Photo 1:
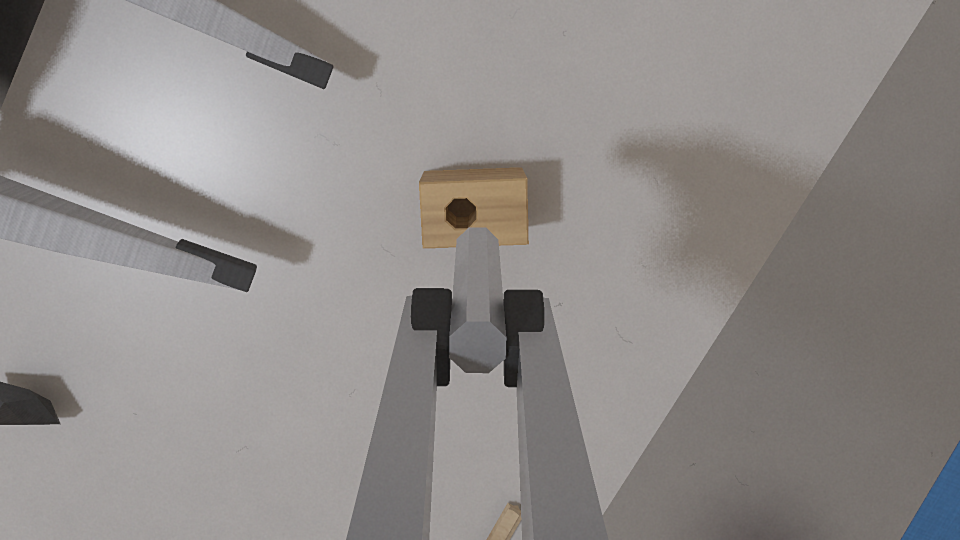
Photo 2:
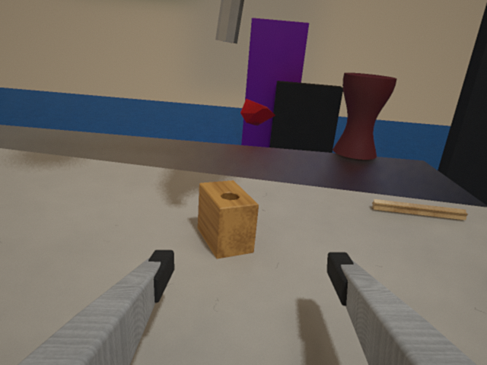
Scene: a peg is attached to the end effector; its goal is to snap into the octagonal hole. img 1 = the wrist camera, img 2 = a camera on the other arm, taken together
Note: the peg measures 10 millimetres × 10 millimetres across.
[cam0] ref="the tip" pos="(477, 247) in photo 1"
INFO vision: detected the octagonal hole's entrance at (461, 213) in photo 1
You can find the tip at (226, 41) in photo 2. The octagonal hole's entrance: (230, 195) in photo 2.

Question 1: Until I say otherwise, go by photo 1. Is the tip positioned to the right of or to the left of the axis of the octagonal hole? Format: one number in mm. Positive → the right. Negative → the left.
5
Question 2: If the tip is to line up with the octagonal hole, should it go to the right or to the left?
left
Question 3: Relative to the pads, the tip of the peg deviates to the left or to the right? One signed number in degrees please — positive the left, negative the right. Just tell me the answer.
0
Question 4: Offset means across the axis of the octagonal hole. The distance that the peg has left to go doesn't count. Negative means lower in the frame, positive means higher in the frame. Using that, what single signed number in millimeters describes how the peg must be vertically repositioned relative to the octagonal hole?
-6 mm
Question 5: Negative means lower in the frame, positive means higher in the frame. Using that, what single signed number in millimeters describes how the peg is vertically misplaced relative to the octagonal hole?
+6 mm
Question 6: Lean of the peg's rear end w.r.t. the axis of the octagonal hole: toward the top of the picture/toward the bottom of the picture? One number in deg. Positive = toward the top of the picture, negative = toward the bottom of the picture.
-6
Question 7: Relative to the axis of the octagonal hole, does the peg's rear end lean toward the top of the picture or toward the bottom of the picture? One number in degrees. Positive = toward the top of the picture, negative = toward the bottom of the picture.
-6
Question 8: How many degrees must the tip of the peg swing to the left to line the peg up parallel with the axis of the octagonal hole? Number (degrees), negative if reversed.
0
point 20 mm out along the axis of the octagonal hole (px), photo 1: (460, 224)
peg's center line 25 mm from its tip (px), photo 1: (477, 283)
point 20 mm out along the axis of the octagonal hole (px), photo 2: (232, 162)
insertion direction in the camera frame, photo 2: [-0.08, 0.93, 0.37]
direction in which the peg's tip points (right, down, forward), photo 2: [-0.18, 0.93, 0.33]
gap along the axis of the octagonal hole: 81 mm
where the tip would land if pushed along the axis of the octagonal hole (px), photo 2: (217, 193)
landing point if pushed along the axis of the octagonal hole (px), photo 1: (475, 196)
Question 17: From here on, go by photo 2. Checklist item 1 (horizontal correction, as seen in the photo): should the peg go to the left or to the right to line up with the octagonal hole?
Right
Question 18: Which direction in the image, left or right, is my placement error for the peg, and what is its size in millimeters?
Left, 7 mm
